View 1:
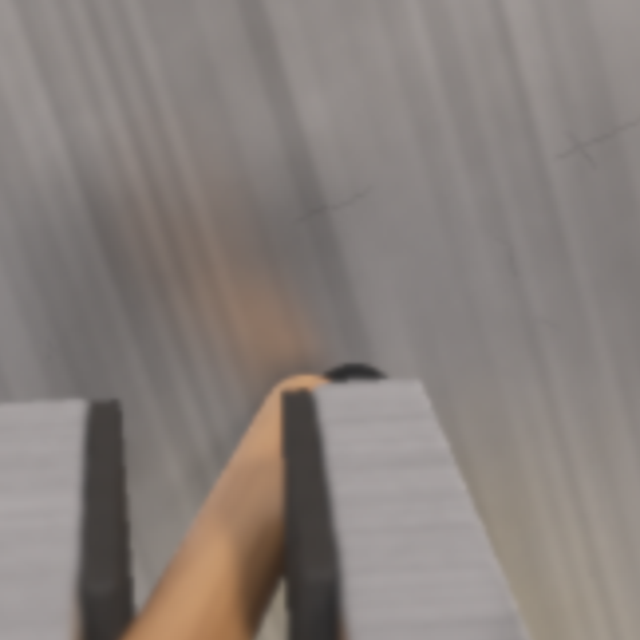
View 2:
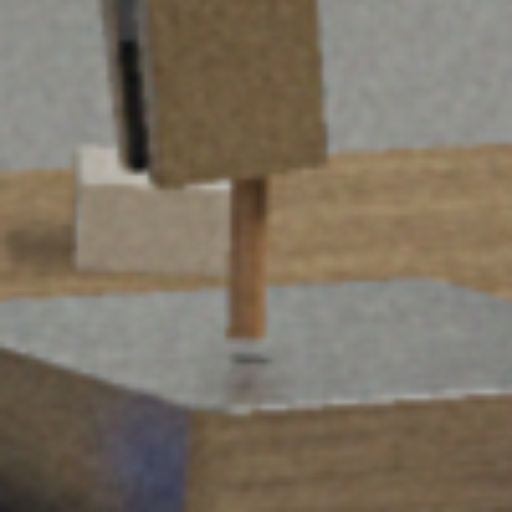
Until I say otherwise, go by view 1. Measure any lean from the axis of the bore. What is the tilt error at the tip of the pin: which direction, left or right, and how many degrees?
Right, 10.2°

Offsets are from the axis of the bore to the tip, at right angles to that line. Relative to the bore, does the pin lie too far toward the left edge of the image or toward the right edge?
It lies too far toward the left edge.

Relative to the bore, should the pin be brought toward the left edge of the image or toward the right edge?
It should be brought toward the right edge.

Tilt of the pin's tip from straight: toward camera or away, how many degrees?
Away, 4.2°

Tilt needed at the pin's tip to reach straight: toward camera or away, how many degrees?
Toward, 4.2°

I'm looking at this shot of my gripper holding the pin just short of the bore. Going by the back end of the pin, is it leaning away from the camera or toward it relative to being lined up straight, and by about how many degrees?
Toward the camera, 4.2°
